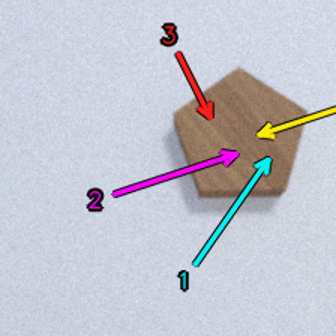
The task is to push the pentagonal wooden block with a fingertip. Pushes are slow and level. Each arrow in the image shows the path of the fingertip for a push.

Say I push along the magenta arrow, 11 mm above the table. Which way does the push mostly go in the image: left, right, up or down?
right

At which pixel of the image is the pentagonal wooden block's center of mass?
[239, 138]

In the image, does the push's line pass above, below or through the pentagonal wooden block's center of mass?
Below it

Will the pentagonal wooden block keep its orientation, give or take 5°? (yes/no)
no
